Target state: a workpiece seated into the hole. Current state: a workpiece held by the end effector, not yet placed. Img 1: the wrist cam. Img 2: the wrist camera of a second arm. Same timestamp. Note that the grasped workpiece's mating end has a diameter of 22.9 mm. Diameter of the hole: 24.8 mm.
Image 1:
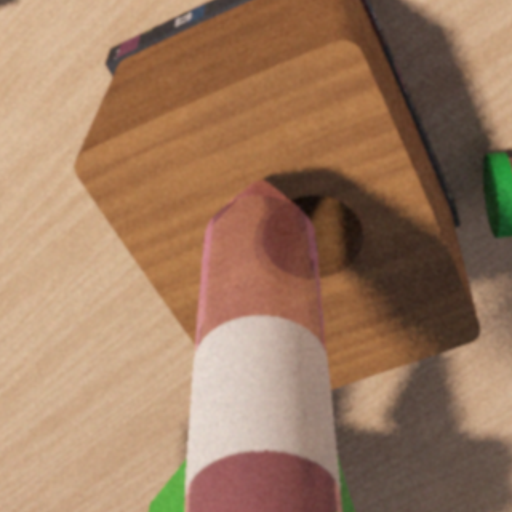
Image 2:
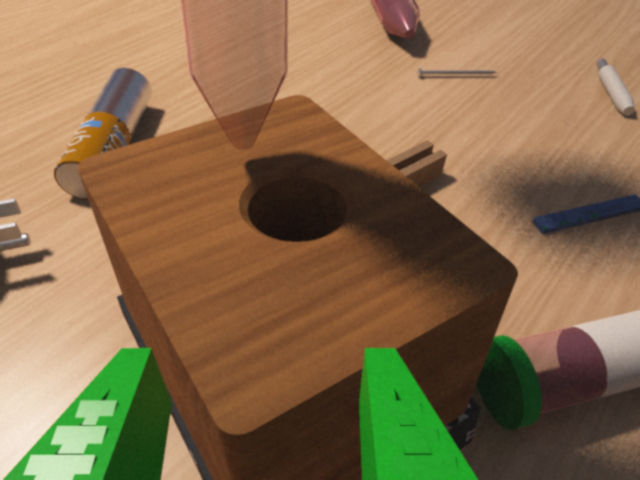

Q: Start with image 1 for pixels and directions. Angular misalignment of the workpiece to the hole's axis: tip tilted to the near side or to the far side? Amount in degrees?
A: 0°
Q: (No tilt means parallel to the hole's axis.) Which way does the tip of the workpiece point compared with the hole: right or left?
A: Left
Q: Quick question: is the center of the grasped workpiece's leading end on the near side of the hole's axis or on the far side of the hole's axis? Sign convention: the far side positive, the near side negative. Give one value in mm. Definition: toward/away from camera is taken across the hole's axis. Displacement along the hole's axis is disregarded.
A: -18
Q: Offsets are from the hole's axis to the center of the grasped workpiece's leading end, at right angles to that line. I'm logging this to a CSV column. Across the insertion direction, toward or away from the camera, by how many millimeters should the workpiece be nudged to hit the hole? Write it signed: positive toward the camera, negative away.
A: -18
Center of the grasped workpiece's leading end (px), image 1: (260, 191)
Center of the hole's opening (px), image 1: (313, 243)
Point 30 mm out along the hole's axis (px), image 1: (315, 323)
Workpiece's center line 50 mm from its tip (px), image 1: (260, 337)
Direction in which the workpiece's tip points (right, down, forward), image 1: [-0.09, -0.65, 0.75]
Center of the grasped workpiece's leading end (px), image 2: (242, 143)
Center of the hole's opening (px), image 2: (297, 201)
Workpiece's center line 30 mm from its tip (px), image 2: (236, 29)
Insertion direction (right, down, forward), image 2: [-0.01, 0.72, 0.69]
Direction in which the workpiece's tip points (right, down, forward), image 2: [-0.05, 0.73, 0.68]
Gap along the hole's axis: 6 mm
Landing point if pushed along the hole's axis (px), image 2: (244, 161)
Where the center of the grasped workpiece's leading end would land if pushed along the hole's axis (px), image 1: (261, 178)
